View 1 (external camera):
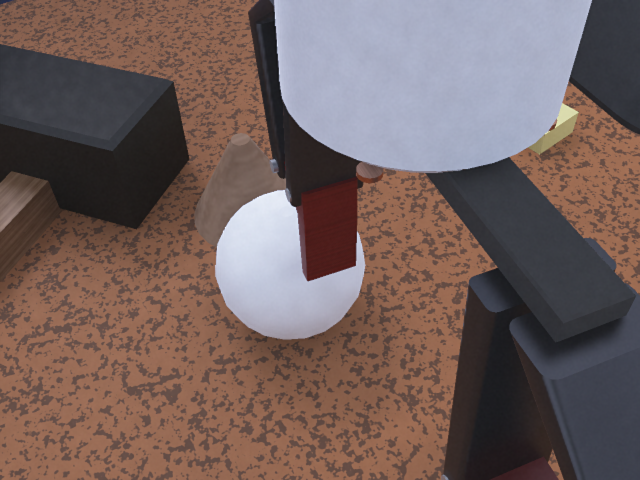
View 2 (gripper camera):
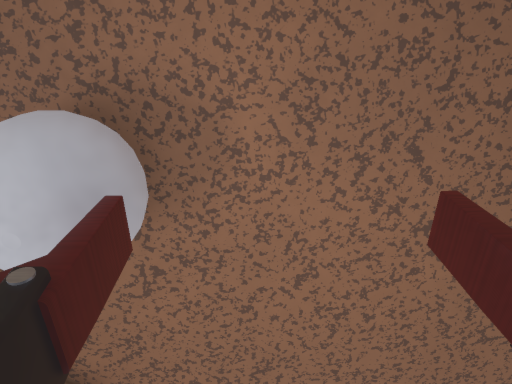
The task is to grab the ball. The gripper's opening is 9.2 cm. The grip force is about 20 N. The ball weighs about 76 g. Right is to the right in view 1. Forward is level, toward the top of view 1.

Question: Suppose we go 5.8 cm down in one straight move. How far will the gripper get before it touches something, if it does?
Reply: About 2.2 cm
